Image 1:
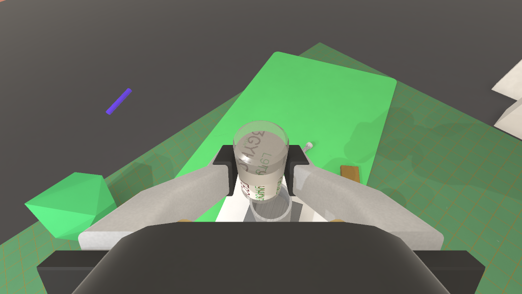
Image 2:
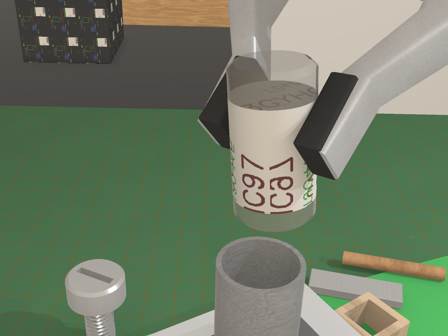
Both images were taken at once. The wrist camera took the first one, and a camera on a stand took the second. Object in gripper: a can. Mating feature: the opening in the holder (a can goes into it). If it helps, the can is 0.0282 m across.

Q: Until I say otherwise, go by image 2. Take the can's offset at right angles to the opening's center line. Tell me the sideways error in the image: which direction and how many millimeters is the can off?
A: Right, 3.5 mm
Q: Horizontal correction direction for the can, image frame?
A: left
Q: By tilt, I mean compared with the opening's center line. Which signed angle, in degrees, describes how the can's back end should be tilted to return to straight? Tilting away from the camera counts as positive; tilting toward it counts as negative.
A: -2°
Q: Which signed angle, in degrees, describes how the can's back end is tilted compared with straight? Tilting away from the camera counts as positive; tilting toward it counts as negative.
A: +2°
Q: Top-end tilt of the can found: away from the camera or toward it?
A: The top end is tilted 2° away from the camera.
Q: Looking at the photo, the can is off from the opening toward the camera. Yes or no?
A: Yes
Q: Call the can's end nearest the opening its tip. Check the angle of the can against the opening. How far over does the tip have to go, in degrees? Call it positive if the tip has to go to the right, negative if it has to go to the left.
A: -5°
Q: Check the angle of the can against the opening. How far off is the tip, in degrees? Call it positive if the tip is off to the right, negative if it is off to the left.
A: +5°
